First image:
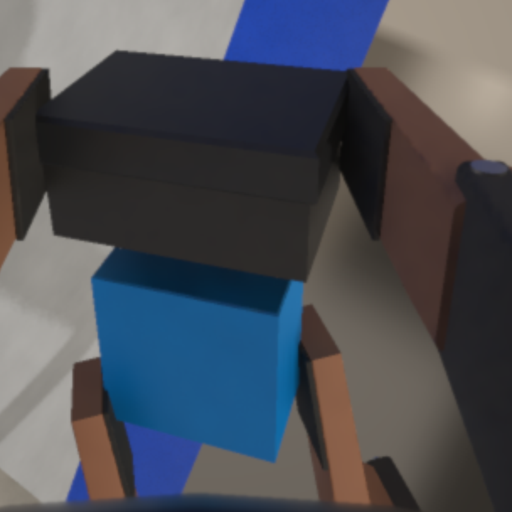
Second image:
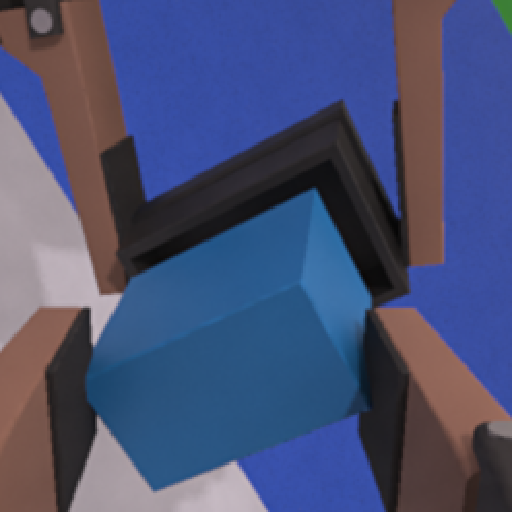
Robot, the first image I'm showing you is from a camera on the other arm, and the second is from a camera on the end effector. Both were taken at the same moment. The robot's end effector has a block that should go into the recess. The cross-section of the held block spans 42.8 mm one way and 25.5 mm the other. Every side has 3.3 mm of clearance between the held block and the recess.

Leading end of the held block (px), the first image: (200, 260)
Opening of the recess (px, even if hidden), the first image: (202, 211)
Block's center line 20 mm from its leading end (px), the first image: (202, 328)
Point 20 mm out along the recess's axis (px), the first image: (205, 282)
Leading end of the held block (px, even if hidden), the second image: (249, 286)
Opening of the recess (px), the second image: (261, 274)
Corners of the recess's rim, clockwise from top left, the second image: (129, 259), (330, 158), (395, 288), (202, 372)
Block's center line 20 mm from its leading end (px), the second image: (238, 330)
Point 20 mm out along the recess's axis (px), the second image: (252, 313)
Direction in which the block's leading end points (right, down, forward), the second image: [0.11, -0.53, 0.84]
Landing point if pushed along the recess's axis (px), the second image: (255, 264)
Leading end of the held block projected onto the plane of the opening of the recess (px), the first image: (198, 216)

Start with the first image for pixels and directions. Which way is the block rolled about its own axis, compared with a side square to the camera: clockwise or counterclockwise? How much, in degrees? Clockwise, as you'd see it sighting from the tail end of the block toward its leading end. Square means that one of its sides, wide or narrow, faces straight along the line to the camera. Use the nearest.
21° counterclockwise

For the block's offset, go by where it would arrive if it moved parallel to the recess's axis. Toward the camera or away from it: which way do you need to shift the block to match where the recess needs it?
Away

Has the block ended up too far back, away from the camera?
No

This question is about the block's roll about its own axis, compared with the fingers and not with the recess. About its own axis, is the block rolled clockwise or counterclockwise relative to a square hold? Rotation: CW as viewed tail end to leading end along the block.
Counterclockwise

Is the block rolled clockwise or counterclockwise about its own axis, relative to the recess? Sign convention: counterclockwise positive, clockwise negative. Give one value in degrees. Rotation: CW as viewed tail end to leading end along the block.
0

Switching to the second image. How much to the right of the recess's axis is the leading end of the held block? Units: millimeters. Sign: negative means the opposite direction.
-2

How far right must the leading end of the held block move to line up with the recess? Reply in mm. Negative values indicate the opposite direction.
2

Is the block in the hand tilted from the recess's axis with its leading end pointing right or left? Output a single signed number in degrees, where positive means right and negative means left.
0
